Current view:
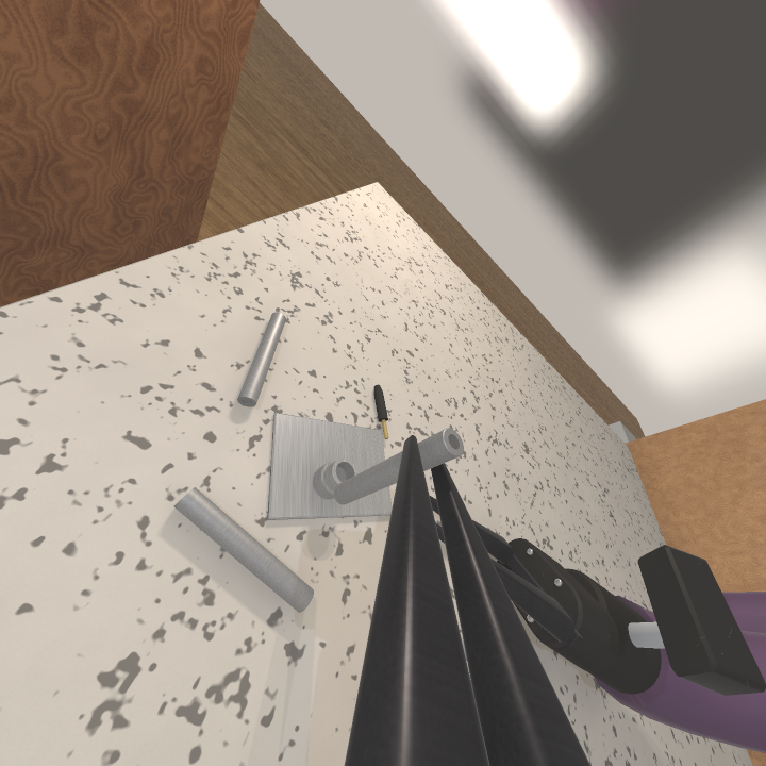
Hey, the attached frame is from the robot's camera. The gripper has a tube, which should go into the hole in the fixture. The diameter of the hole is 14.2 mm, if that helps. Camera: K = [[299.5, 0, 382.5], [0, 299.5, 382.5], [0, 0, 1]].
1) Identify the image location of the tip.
(342, 493)

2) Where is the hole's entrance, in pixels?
(345, 472)

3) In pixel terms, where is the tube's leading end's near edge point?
(334, 498)

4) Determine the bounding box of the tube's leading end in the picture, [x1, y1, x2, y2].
[333, 483, 351, 504]

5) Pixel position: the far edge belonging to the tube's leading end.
(350, 489)

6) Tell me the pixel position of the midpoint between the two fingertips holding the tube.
(422, 447)

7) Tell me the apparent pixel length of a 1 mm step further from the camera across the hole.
1.3

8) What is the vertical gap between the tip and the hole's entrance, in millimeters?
9.4 mm

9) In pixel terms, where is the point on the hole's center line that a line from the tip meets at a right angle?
(353, 468)

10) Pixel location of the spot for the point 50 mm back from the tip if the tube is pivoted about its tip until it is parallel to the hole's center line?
(396, 468)

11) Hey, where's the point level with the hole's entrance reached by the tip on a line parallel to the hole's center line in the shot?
(334, 497)

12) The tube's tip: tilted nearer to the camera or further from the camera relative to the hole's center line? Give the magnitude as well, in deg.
0 degrees

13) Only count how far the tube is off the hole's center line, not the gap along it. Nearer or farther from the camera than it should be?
nearer

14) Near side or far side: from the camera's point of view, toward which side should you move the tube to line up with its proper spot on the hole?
Far side

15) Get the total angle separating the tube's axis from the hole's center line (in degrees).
0 degrees
